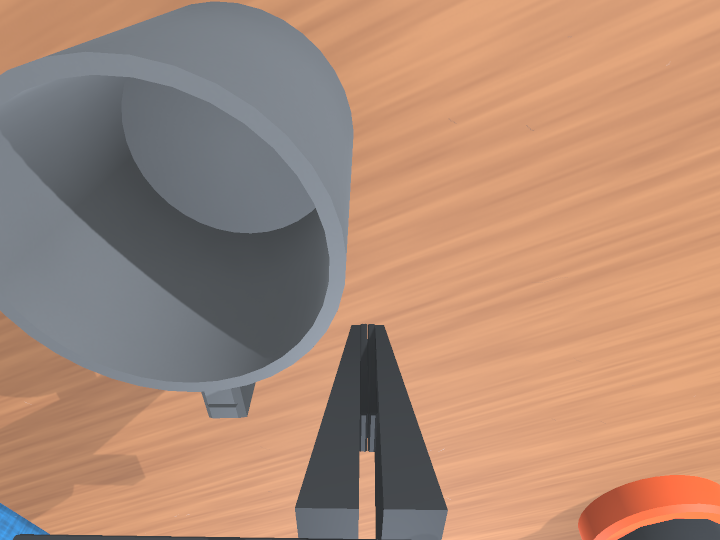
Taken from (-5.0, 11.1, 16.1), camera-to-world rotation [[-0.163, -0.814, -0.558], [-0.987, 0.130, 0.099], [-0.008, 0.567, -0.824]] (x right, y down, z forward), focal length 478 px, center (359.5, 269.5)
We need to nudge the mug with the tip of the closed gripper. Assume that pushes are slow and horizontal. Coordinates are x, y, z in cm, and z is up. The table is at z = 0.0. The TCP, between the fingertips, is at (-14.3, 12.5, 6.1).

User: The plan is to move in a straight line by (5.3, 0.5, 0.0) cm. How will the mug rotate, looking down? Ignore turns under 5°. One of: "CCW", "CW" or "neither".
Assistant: CCW
